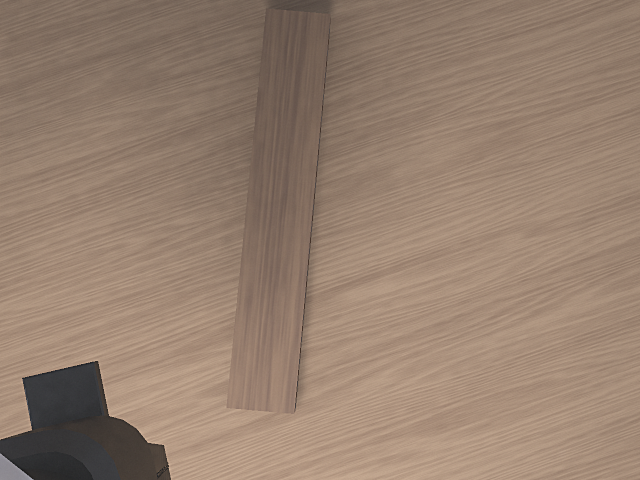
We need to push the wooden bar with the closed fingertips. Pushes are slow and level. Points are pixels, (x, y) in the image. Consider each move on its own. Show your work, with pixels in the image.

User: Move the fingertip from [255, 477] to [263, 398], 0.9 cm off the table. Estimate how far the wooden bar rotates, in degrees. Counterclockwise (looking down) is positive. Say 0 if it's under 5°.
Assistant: Center of mass: [280, 209]
The line of the push goes through the center of mass.
That leaves almost no lever to turn it.
Answer: 0

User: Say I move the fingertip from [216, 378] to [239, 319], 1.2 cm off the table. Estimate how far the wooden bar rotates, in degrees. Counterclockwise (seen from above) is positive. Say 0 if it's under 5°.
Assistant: Center of mass: [280, 209]
Looking along the push, its line passes 0.1 cm right of the center of mass.
That leaves almost no lever to turn it.
Answer: 0
